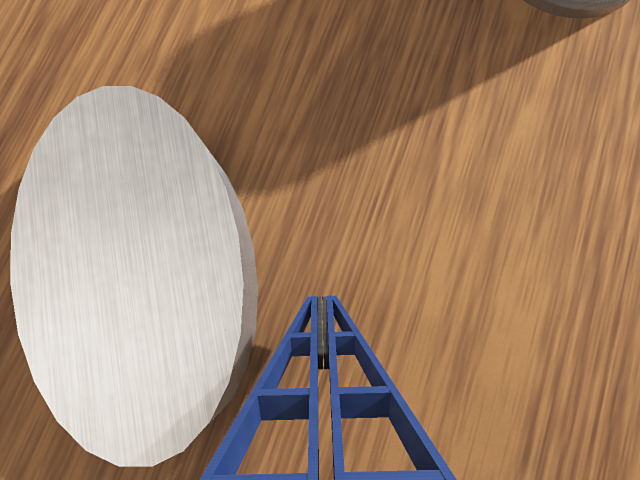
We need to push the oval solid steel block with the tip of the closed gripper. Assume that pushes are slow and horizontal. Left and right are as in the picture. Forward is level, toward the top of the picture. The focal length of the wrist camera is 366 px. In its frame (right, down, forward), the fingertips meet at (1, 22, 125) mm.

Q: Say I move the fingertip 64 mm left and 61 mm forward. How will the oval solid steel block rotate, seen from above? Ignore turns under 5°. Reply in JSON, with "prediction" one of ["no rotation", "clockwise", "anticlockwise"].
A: {"prediction": "anticlockwise"}

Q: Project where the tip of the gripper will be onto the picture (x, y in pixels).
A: (149, 137)
